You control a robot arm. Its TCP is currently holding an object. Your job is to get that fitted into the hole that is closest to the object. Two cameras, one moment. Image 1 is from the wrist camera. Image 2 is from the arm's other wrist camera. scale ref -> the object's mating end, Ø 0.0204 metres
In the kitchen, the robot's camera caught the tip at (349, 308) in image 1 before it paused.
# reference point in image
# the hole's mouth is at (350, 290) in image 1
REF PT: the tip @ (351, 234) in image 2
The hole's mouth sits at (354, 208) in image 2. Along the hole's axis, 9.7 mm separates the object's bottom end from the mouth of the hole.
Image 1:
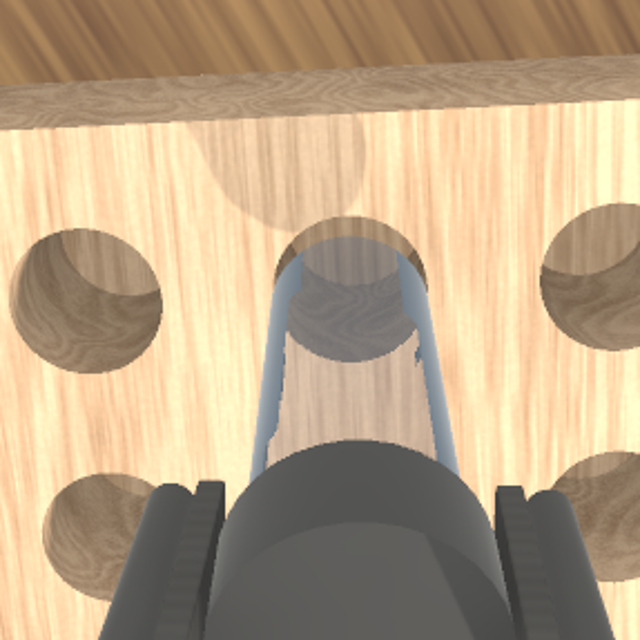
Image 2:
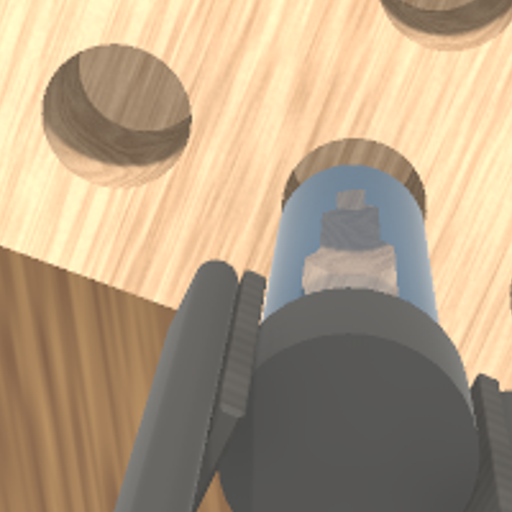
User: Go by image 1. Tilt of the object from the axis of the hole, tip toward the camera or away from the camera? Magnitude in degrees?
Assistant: Toward, 1 degree
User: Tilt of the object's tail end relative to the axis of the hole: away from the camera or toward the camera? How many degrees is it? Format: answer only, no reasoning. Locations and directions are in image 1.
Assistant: Away, 1 degree
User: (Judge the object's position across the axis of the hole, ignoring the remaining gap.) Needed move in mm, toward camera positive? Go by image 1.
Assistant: -1 mm
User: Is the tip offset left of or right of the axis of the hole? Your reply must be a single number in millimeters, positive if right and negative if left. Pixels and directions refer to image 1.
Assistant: 0
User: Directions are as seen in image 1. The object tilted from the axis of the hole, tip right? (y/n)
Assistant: No
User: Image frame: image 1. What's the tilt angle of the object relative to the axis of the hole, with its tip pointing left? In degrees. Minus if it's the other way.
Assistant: 2
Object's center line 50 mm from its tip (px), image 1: (355, 501)
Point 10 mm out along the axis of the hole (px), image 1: (349, 315)
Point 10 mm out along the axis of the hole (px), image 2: (355, 229)
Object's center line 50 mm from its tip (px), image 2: (349, 362)
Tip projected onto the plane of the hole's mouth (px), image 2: (351, 213)
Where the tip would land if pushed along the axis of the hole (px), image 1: (350, 284)
